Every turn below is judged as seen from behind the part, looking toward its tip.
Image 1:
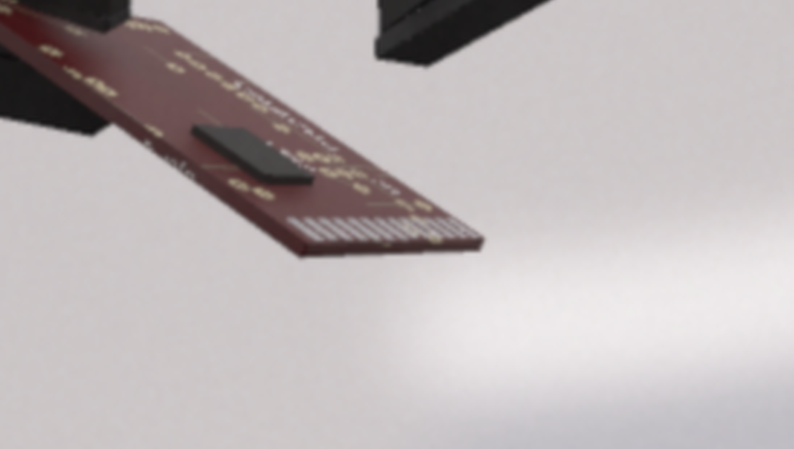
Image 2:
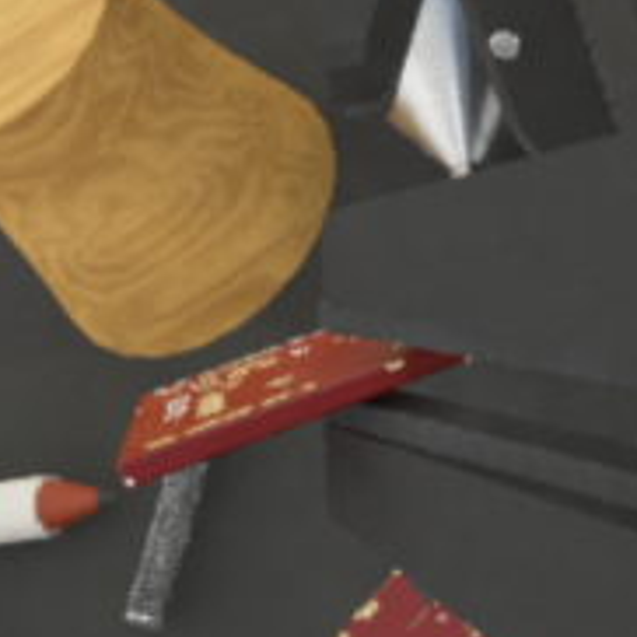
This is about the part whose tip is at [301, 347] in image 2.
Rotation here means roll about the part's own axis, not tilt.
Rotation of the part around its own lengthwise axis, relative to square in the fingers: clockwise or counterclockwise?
counterclockwise

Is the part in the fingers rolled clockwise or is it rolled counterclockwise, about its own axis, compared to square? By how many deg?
18° counterclockwise
